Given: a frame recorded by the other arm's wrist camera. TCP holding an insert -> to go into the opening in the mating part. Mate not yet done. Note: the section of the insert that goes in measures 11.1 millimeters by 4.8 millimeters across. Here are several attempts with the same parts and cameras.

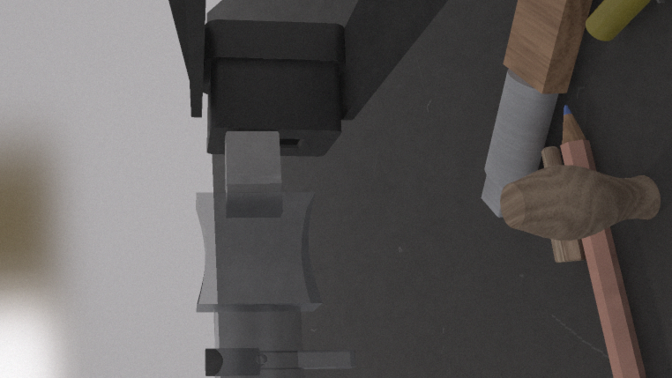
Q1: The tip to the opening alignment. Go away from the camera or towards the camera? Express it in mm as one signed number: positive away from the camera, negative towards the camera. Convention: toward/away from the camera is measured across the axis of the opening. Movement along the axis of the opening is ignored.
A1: 9
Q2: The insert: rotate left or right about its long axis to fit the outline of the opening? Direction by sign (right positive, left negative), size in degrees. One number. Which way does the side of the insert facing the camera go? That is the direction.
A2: 1
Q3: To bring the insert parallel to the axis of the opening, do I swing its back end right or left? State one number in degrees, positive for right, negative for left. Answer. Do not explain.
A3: -2
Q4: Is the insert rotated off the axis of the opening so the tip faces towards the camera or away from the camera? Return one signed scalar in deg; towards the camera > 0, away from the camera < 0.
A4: -4
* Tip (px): [251, 135]
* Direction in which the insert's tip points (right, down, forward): [-0.02, -0.93, 0.37]

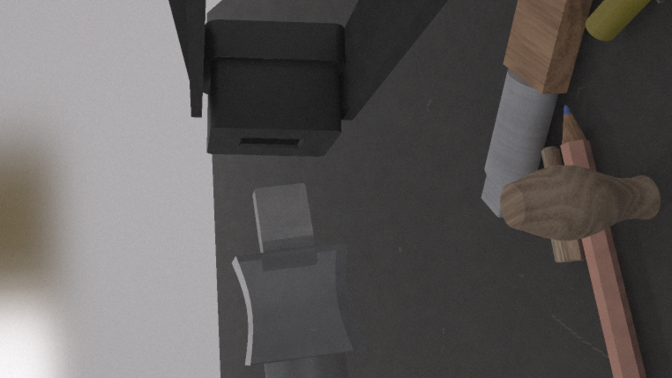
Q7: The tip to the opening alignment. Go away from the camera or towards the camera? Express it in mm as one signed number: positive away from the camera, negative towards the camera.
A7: -1
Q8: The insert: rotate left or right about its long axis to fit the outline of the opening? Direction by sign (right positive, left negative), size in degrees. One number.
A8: 0
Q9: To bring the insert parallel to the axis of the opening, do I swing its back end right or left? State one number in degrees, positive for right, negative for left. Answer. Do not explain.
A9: -8
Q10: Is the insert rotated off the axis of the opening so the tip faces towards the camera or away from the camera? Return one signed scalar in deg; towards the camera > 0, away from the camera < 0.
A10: 1
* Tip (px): [278, 188]
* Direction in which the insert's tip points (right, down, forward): [-0.13, -0.95, 0.30]

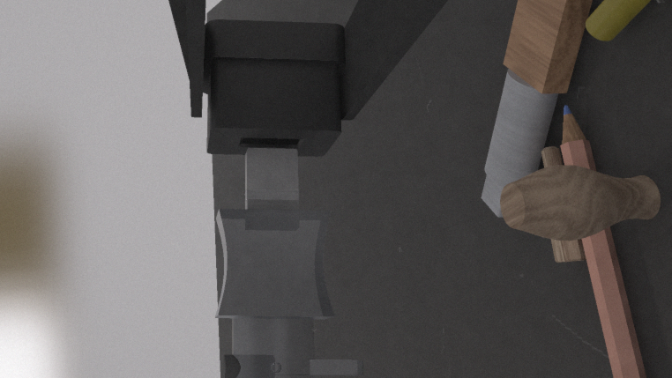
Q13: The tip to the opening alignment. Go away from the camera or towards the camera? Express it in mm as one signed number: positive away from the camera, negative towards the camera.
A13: 0
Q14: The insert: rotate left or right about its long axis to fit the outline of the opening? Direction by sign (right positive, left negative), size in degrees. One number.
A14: 0
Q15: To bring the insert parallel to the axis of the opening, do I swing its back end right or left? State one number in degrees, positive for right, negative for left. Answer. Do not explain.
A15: 0
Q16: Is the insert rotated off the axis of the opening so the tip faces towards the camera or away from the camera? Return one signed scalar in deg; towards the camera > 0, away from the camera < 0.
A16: 0
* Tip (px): [271, 151]
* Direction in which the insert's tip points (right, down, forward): [0.01, -0.95, 0.30]
